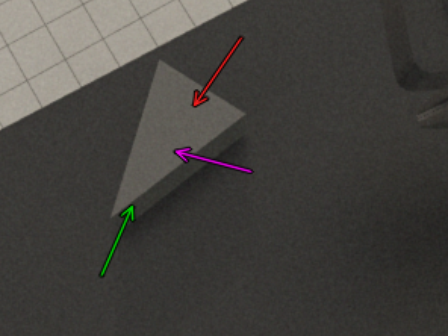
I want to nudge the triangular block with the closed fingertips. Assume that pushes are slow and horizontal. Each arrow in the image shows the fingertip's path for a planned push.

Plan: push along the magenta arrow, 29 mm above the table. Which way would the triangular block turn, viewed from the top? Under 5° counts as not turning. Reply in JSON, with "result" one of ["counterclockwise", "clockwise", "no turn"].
{"result": "clockwise"}
